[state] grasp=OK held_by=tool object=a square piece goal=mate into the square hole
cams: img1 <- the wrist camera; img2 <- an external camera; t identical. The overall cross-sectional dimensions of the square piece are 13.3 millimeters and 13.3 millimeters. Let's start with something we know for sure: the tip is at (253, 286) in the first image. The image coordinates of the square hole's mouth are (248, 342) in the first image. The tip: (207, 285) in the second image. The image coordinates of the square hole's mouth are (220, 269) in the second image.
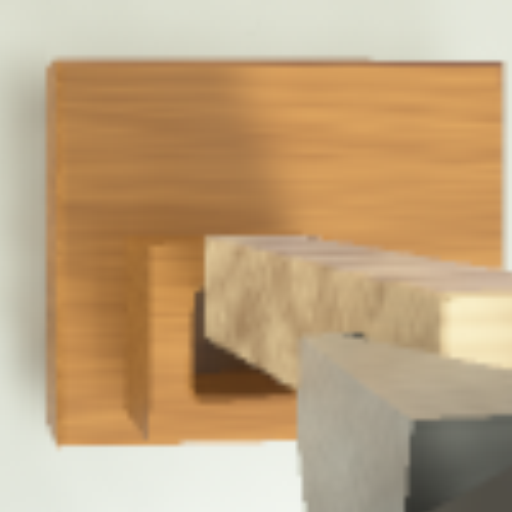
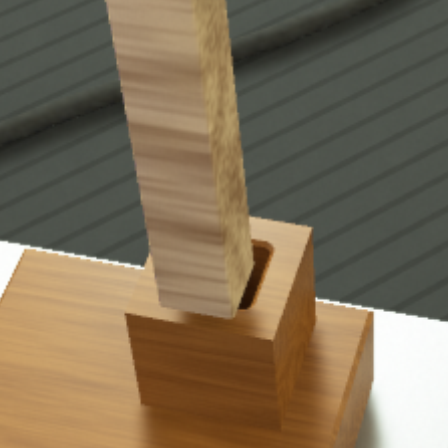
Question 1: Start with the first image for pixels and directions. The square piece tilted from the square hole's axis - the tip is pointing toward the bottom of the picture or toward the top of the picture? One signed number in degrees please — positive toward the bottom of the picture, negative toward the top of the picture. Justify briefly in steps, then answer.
Tip at (253, 286)
50 mm back along its center line: (370, 327)
If it were straight, that would be at (362, 327)
The difference has a component of 0.3 px toward the bottom of the picture
At about 10.23 px/mm, that's 0.3 / 10.23 = 0.0 mm
Its back end leans asin(0.0 / 50) = 0° that way
=> 0
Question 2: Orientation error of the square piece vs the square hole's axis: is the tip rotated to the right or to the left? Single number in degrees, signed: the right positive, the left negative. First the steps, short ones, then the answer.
Tip at (253, 286)
50 mm back along its center line: (370, 327)
If it were straight, that would be at (362, 327)
The difference has a component of 8.0 px to the right
At about 9.72 px/mm, that's 8.0 / 9.72 = 0.8 mm
Its back end leans asin(0.8 / 50) = 1° that way, so its tip points to the left
=> -1
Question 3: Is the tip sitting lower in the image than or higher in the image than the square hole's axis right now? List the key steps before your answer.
Tip at (253, 286), square hole at (248, 342)
Gap along the axis ≈ 4.9 mm
Pushed straight in, it lands at (245, 283)
Its miss has a component of 59.2 px toward the top of the picture
Scale that way ≈ 7.39 px/mm
Offset = 59.2 / 7.39 = 8.0 mm
=> higher
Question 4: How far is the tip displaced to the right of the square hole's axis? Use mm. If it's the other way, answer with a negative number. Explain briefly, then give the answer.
Tip at (253, 286), square hole at (248, 342)
Gap along the axis ≈ 4.9 mm
Pushed straight in, it lands at (245, 283)
Its miss has a component of 3.3 px to the left
Scale that way ≈ 7.22 px/mm
Offset = 3.3 / 7.22 = 0.5 mm
=> -0.5
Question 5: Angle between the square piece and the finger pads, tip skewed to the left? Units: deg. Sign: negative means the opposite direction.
+1
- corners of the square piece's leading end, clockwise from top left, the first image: (207, 239), (299, 238), (298, 332), (206, 334)
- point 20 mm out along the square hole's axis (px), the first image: (282, 361)
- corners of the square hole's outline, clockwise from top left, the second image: (192, 231), (271, 245), (249, 308), (167, 293)
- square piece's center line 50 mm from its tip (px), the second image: (176, 69)
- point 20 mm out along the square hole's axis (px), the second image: (211, 191)
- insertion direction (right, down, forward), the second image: [0.01, 0.63, 0.77]
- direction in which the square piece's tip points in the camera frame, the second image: [0.02, 0.64, 0.77]
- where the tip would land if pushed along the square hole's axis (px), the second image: (209, 303)
